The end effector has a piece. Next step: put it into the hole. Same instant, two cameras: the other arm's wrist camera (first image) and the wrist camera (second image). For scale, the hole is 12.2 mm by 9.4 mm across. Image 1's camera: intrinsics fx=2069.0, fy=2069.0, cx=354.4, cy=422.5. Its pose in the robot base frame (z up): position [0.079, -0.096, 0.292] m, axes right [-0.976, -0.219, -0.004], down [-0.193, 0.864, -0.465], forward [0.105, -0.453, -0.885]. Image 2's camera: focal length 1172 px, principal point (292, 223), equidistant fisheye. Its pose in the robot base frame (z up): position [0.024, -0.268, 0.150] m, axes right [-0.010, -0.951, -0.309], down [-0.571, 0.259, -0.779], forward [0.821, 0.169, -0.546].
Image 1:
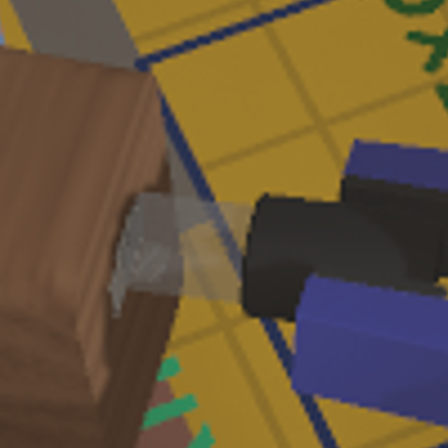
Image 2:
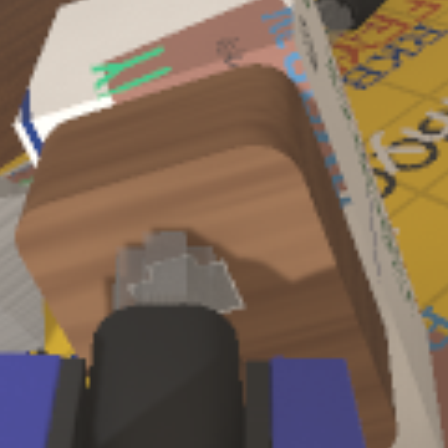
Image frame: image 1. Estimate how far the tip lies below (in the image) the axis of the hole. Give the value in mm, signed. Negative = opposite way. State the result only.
-2.9
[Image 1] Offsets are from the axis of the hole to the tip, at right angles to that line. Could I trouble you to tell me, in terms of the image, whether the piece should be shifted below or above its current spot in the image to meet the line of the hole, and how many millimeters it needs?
Below, 2.9 mm
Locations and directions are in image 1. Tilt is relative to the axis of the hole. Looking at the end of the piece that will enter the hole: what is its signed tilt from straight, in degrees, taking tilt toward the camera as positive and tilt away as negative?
2°
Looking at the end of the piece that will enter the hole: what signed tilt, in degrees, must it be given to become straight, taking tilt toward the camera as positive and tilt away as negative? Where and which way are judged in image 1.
-2°
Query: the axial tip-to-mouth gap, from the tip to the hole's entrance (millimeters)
1.7 mm
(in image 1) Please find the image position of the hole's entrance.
(126, 261)
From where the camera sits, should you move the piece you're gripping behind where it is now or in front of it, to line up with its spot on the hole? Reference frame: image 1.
Behind
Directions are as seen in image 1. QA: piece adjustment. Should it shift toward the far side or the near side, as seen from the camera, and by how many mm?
Far side, 5.3 mm
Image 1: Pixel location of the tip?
(133, 239)
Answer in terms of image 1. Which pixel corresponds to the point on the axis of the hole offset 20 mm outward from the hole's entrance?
(277, 290)
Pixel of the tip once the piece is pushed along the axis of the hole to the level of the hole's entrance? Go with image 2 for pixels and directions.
(166, 260)
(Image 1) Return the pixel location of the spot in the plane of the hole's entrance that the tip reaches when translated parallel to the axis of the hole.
(121, 237)
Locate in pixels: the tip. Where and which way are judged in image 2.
(165, 268)
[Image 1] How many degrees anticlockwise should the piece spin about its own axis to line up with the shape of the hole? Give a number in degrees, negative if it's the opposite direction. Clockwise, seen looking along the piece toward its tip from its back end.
20
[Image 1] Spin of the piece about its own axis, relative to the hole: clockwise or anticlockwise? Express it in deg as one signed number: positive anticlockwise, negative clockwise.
-20
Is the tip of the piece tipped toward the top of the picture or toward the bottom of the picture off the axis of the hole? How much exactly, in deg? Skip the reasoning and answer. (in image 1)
Down, 4 degrees
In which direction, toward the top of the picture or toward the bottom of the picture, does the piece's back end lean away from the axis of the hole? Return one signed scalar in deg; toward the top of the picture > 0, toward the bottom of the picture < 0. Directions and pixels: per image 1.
4
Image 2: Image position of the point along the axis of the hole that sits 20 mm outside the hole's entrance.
(175, 406)
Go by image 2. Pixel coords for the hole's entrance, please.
(186, 296)
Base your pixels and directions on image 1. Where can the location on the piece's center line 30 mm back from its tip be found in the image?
(369, 269)
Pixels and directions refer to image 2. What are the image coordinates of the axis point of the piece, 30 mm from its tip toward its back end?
(165, 440)
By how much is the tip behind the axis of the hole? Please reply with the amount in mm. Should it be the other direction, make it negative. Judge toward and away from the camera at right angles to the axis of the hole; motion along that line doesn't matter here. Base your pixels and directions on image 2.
-5.3
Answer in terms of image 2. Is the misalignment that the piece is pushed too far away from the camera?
No
